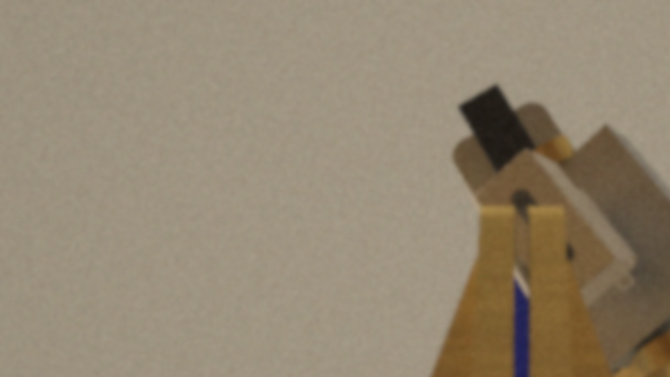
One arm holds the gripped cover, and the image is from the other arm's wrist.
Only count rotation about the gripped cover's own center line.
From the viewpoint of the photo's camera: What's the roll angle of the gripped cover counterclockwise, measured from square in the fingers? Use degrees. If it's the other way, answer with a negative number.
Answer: +8

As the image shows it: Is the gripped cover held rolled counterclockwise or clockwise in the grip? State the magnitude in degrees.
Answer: 8 degrees counterclockwise
